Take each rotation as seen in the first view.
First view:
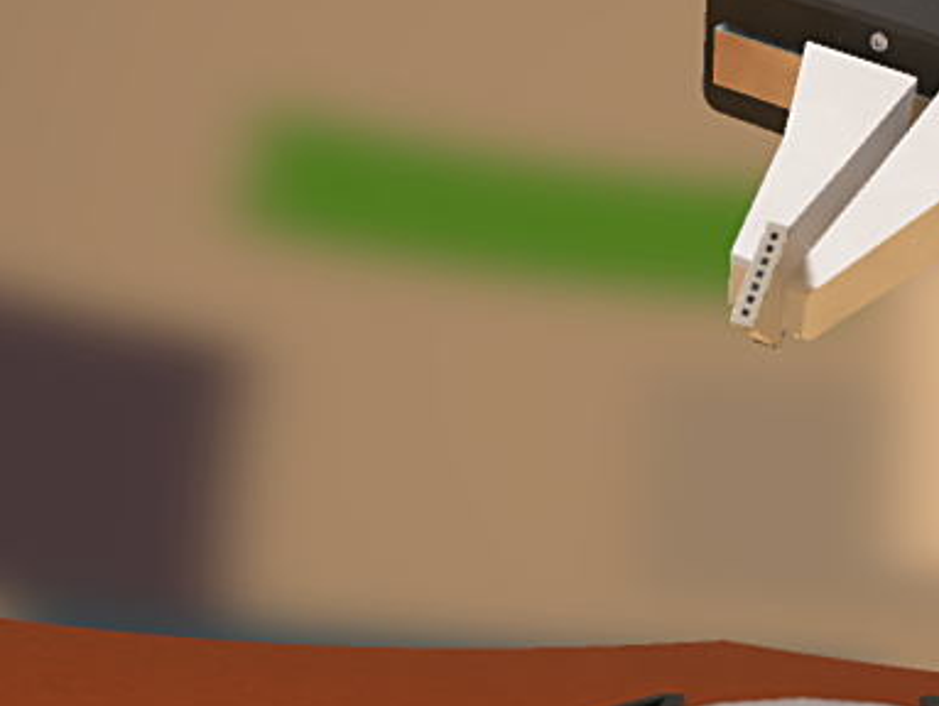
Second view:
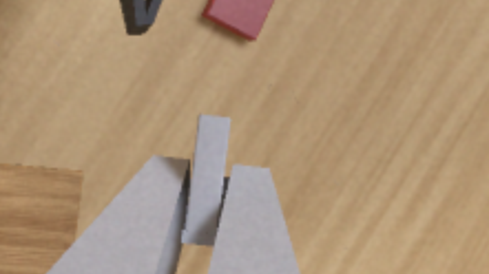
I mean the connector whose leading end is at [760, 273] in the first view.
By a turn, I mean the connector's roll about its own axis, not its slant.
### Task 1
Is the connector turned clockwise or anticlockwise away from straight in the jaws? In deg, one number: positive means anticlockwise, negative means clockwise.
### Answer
5

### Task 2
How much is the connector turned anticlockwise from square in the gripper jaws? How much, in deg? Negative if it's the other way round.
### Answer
5
